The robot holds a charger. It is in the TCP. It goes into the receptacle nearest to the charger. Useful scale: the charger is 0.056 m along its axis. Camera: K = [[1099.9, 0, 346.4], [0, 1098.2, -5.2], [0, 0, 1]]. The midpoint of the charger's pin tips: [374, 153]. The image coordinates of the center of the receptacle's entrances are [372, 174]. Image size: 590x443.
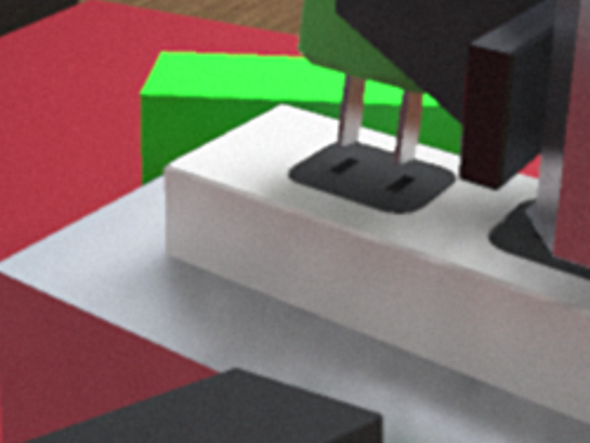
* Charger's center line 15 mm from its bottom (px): [385, 77]
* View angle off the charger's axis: 73°
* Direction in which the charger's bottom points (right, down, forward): [-0.12, 0.98, 0.16]
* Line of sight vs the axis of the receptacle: 64°
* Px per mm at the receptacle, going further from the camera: 2.3
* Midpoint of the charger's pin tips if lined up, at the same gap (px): [372, 156]
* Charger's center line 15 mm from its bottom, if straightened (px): [378, 80]
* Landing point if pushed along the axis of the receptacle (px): [374, 171]

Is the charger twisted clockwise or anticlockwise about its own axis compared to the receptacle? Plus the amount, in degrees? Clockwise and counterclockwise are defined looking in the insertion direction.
0°

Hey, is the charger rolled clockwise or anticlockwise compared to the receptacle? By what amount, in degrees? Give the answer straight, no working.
0°

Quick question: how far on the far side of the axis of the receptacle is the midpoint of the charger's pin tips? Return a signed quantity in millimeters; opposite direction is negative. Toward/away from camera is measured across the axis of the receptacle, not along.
1.3

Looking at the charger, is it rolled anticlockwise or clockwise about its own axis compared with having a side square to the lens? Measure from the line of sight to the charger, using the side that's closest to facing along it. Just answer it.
Clockwise

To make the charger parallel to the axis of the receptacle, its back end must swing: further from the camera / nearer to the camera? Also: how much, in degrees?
Nearer, 8°

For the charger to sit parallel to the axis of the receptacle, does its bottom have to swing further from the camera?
Yes

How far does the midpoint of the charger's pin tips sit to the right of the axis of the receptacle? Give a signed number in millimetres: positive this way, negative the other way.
0.4

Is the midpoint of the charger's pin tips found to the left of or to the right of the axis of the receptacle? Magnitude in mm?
Right, 0.4 mm

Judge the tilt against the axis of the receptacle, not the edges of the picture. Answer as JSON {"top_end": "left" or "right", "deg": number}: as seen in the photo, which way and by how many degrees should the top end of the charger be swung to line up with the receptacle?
{"top_end": "left", "deg": 5}

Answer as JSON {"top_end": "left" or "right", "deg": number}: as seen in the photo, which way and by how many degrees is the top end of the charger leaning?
{"top_end": "right", "deg": 5}
